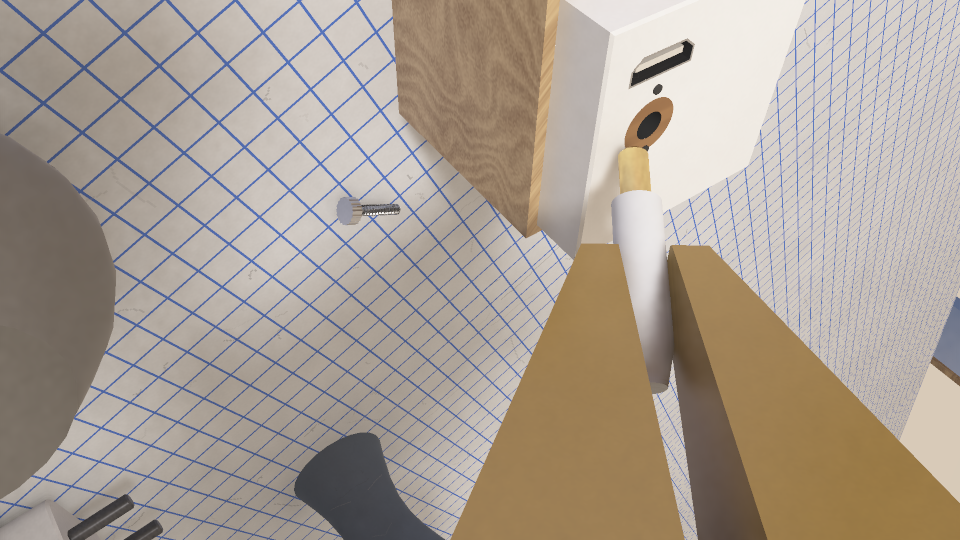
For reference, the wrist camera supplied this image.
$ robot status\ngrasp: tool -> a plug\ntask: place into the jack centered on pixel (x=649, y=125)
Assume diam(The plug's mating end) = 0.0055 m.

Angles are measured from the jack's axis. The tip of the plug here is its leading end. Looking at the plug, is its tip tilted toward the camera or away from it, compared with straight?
away
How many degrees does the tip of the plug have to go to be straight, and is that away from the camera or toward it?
16°, toward the camera
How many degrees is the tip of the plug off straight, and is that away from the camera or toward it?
16°, away from the camera
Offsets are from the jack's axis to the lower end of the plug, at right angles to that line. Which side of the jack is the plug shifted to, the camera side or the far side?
The camera side, 2.4 mm.
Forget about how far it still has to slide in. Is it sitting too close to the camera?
Yes
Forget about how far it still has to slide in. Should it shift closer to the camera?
No
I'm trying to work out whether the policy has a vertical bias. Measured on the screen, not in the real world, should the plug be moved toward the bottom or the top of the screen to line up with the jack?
Top
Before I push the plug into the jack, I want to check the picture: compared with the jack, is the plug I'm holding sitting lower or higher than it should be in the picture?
lower
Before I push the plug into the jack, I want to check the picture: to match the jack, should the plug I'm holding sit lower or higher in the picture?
higher
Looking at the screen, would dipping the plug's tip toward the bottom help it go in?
Yes
